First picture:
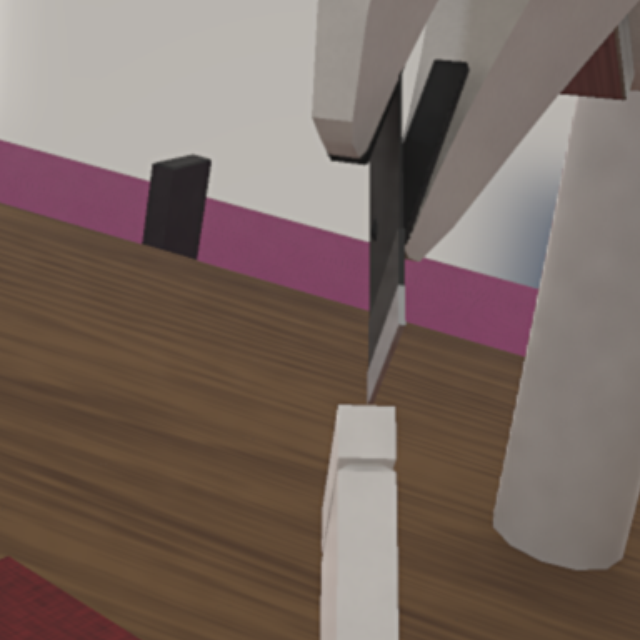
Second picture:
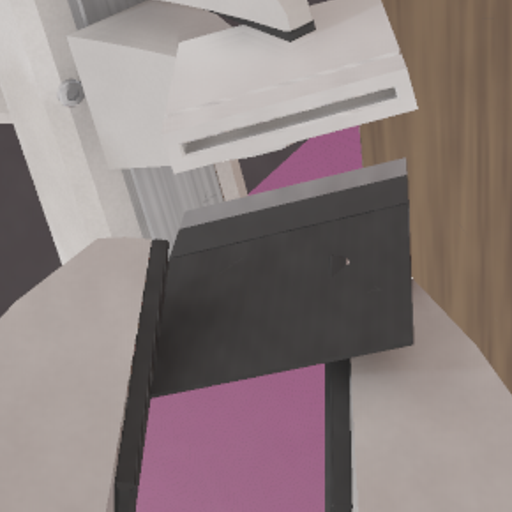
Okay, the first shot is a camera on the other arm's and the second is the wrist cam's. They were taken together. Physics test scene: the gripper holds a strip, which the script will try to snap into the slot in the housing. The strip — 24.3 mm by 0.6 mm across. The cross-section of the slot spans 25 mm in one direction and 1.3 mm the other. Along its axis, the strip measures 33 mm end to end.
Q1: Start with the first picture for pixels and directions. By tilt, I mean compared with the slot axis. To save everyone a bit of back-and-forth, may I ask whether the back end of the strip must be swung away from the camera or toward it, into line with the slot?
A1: Away
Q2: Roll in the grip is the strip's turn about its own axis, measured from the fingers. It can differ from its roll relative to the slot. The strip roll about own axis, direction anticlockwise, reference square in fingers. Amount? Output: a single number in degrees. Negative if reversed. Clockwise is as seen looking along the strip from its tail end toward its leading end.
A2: +23
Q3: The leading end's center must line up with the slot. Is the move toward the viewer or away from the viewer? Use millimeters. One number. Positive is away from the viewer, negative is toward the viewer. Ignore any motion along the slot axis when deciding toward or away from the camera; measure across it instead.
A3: +0.3
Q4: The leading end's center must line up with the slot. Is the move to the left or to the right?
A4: left
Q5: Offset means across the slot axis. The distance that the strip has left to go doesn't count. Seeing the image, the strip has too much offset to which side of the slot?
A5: The right
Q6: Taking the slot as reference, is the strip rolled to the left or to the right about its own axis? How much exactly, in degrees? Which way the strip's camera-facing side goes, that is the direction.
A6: right, 2°
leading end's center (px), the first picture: (384,368)
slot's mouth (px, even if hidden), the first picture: (354,464)
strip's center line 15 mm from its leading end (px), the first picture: (384,238)
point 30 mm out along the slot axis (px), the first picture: (355,213)
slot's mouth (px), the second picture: (288,122)
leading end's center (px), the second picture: (293,187)
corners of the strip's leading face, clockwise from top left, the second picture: (188,210), (402,158), (403,163), (190,215)
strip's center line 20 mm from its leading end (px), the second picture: (277,288)
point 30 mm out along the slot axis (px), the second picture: (297,248)
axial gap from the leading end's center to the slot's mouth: 10.6 mm
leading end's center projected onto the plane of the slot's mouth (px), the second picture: (290,147)
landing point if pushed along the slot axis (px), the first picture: (385,463)
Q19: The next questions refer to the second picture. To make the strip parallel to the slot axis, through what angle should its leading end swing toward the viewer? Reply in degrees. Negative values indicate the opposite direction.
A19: -1
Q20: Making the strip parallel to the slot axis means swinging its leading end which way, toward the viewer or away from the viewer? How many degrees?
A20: away, 1°
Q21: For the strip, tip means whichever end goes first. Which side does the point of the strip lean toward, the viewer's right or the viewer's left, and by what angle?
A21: The viewer's right, 6°
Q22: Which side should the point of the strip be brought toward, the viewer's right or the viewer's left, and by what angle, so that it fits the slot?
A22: The viewer's left, 6°
